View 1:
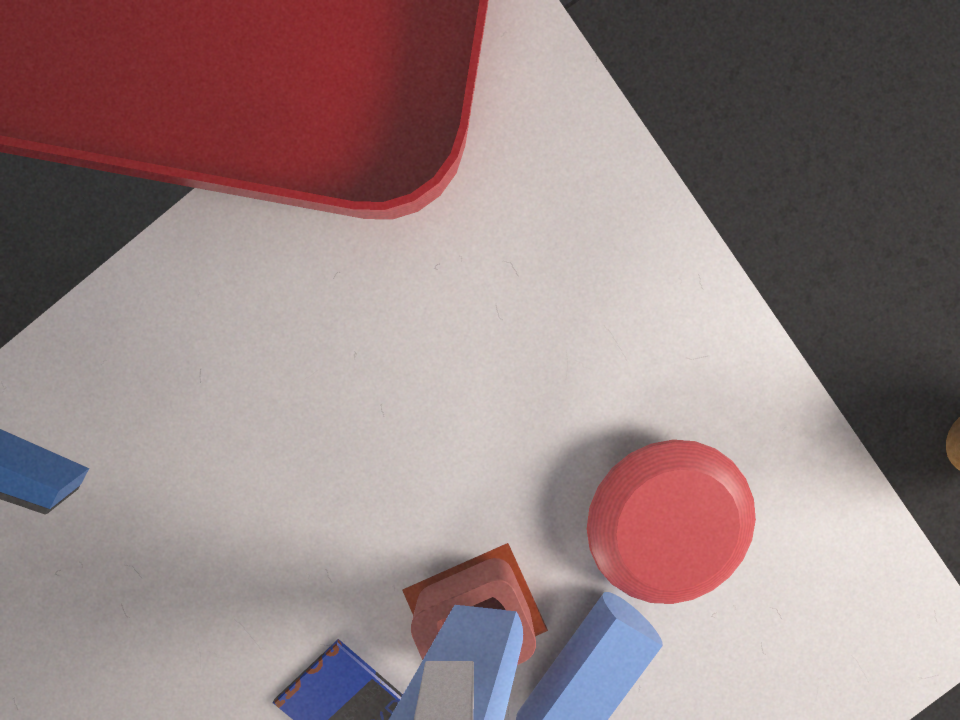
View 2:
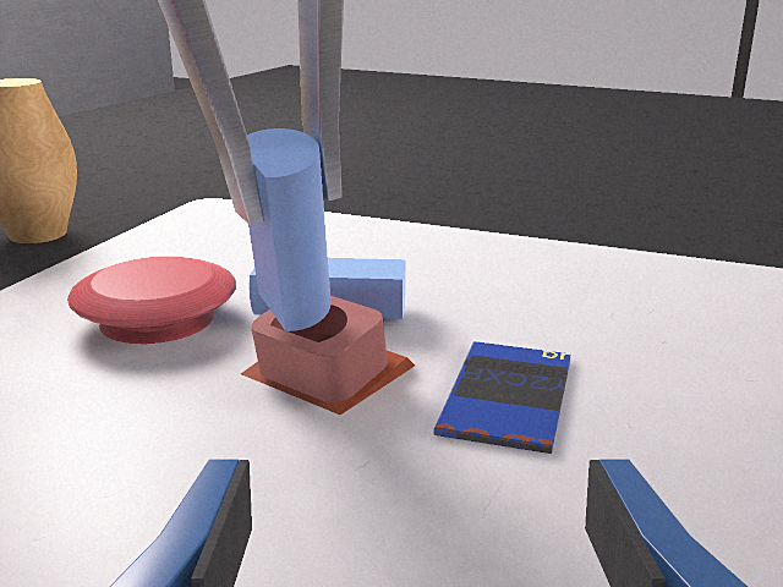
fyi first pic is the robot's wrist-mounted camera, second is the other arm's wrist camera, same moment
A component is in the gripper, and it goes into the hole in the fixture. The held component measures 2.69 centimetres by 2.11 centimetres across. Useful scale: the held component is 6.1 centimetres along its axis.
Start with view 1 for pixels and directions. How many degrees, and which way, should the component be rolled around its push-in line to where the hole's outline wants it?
24° counterclockwise.

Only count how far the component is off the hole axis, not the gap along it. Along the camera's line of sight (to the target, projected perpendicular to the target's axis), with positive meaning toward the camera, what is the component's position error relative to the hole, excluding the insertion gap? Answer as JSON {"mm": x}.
{"mm": 3.4}

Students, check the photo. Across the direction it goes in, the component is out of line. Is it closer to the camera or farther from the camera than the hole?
Closer
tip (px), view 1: (485, 630)
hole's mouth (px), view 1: (473, 628)
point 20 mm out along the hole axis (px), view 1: (473, 663)
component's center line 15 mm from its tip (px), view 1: (475, 654)
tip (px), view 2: (292, 303)
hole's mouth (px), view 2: (308, 323)
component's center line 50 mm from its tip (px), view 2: (277, 182)
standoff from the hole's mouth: 7.2 mm
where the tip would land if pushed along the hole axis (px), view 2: (295, 321)
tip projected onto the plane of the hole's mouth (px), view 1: (484, 619)

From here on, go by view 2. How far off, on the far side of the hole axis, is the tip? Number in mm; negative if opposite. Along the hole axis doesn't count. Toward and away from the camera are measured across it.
2.6
